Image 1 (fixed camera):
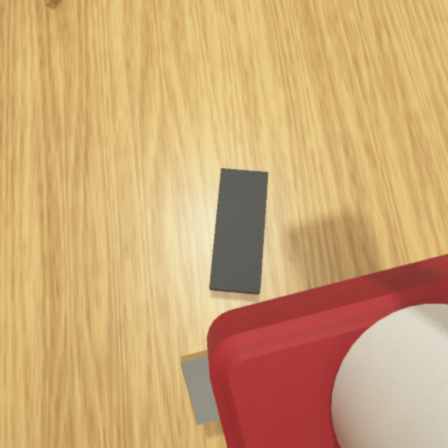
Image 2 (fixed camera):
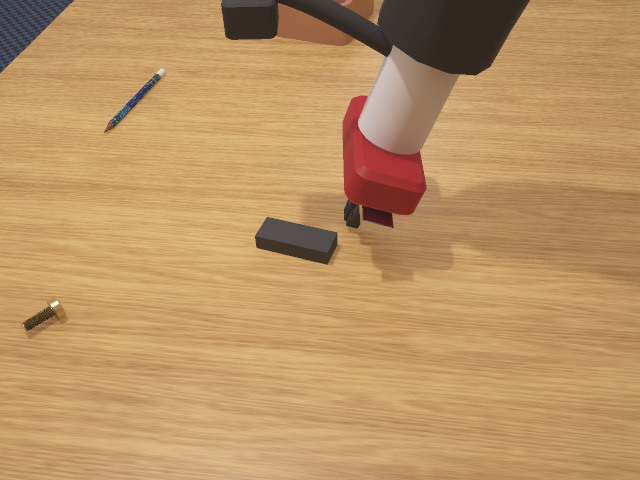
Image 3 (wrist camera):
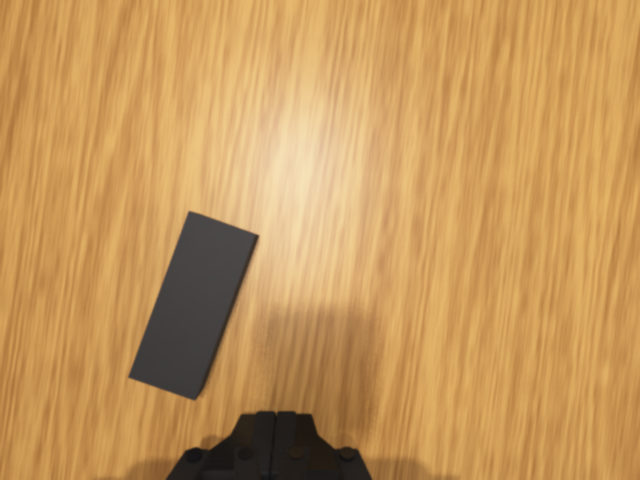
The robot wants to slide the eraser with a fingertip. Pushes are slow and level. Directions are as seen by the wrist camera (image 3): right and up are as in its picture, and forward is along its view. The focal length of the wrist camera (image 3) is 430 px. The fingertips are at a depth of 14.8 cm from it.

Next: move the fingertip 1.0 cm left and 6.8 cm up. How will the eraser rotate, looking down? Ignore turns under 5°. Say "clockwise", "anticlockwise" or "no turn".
anticlockwise
